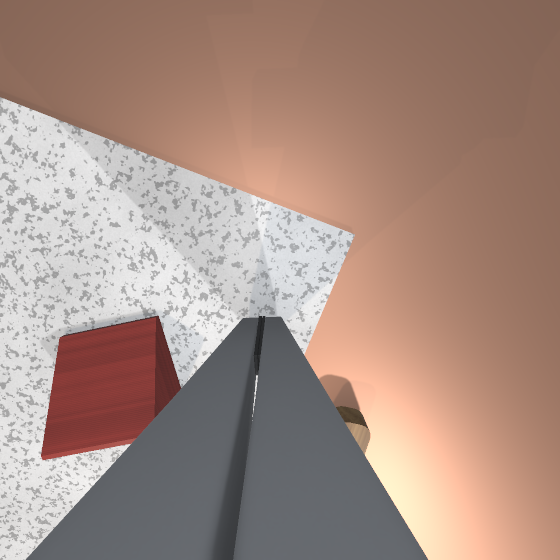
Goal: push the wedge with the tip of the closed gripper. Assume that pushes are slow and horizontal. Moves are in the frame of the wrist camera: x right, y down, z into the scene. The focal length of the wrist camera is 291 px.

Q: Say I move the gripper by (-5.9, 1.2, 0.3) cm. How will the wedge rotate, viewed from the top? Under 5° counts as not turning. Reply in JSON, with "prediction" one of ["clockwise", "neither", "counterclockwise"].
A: {"prediction": "counterclockwise"}
